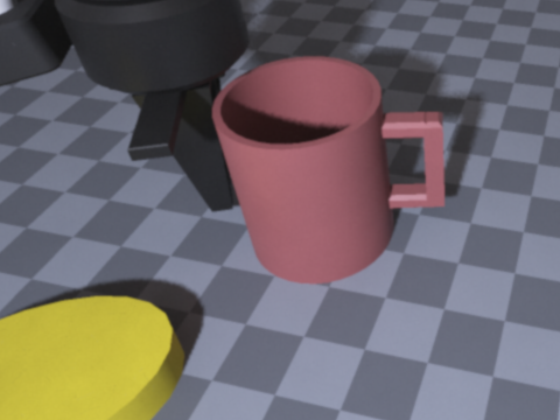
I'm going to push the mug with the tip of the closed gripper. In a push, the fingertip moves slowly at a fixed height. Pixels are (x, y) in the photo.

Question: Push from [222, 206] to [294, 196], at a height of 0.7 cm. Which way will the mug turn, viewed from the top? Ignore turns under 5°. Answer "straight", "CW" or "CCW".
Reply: CW
